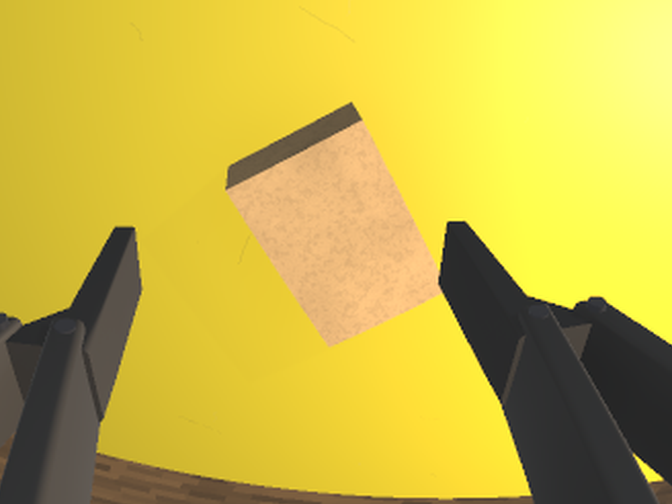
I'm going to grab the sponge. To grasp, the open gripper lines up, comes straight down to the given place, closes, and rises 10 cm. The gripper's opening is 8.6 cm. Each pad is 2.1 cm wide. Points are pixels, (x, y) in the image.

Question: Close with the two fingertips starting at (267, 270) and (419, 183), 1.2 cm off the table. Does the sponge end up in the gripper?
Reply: Yes
